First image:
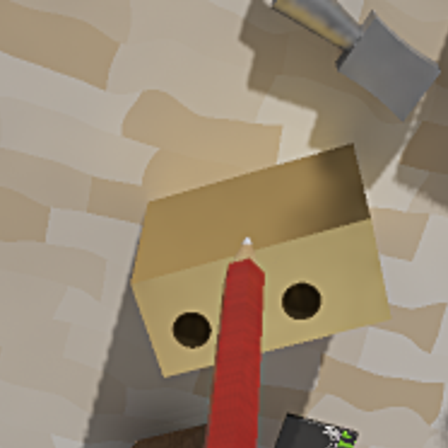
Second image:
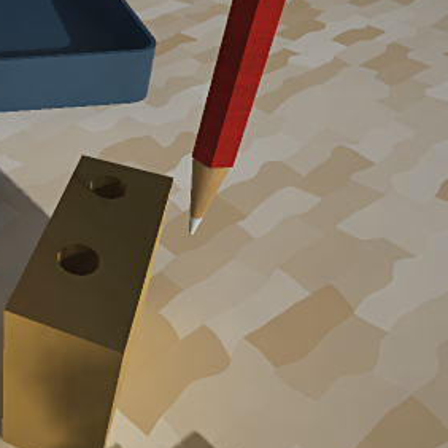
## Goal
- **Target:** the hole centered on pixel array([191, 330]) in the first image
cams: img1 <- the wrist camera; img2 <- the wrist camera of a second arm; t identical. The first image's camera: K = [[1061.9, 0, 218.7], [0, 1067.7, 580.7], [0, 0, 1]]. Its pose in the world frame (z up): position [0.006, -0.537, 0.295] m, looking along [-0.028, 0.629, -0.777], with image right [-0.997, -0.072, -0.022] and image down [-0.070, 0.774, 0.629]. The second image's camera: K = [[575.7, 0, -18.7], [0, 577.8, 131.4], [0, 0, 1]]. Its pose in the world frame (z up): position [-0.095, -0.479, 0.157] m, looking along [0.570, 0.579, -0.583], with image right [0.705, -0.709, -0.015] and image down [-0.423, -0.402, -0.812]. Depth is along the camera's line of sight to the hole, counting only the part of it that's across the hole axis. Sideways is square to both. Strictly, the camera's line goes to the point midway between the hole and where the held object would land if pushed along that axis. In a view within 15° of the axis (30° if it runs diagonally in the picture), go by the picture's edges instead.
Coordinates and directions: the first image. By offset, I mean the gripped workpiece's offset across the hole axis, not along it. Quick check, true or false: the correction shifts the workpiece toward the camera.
False
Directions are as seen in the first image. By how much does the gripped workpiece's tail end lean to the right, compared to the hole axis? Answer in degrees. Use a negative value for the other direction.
-2
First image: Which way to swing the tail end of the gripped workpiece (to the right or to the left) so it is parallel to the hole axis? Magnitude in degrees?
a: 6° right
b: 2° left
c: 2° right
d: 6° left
c
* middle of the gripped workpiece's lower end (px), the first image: x=247, y=239
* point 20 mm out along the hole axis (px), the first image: x=188, y=369
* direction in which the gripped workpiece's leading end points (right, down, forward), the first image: [0.05, -0.63, 0.78]
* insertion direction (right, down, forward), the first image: [0.02, -0.63, 0.78]
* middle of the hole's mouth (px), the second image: x=108, y=186
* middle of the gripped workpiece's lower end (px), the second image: x=191, y=232
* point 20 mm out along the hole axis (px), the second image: x=117, y=124
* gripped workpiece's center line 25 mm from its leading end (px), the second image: x=218, y=137
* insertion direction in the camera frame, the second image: [0.02, 0.81, 0.58]
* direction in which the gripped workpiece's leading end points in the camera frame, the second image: [0.00, 0.83, 0.56]
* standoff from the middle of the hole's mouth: 10.6 mm
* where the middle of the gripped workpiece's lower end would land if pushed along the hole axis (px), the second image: x=181, y=266
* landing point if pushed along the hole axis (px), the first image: x=247, y=222
